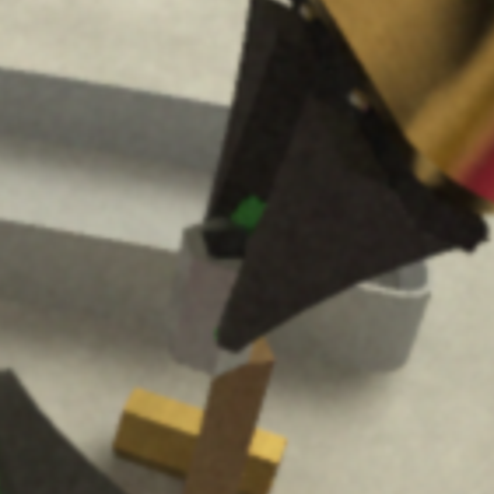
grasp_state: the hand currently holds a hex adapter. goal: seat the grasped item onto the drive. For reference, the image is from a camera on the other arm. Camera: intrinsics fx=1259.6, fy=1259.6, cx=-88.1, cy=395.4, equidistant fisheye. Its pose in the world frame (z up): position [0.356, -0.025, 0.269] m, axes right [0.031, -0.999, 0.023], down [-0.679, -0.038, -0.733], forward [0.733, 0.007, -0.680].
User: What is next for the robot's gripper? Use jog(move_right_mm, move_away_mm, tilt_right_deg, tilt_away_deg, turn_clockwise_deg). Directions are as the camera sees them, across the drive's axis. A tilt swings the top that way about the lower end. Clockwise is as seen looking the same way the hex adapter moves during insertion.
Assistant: jog(8.9, 4.6, 0, 0, -8)
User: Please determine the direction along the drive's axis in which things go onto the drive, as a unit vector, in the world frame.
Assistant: [0.00, 0.00, -1.00]
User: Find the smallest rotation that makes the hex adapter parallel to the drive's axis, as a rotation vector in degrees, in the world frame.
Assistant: [0, 0, 0]
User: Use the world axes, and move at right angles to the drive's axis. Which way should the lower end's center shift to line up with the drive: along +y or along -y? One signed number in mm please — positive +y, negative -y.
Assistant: -10
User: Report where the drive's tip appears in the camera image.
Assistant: x=248, y=347
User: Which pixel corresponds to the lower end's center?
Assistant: x=205, y=346
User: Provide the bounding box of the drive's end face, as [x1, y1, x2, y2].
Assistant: [220, 332, 276, 364]
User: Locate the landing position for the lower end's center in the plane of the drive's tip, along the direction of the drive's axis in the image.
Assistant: x=204, y=350
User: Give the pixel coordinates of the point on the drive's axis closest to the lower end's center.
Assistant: x=249, y=343
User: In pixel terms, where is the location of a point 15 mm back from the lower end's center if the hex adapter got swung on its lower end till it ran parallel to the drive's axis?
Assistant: x=218, y=290
